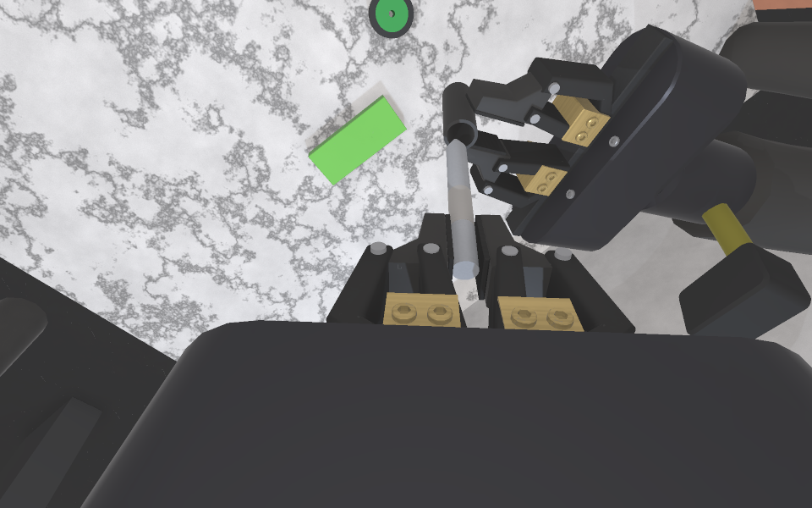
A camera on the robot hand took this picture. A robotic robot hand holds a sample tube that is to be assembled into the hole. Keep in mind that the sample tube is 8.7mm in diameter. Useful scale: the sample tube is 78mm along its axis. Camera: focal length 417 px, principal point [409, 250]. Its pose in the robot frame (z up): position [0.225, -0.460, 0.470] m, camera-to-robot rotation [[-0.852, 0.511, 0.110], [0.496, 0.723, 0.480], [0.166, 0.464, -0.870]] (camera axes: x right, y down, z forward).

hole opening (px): [460, 135]
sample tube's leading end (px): [455, 140]
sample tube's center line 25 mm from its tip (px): [457, 173]
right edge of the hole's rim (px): [474, 133]
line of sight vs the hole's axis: 30°
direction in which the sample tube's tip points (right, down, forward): [0.04, -0.71, 0.71]

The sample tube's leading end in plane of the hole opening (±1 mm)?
yes
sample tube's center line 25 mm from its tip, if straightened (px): [457, 173]
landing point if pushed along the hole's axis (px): [455, 140]

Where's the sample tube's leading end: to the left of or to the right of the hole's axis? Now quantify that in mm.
left, 2 mm

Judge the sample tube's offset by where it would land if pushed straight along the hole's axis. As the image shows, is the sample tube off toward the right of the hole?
No

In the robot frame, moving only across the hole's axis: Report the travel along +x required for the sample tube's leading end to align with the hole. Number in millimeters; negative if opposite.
-3

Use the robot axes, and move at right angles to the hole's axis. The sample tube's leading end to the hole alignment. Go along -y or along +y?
-y

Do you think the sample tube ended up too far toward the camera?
No

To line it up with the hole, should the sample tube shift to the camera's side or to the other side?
the camera's side

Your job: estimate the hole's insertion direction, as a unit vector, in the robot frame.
[-0.32, -0.15, -0.94]

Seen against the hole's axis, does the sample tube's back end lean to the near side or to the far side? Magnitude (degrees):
0°

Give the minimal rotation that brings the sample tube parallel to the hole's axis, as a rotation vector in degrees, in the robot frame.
[0, 0, 0]
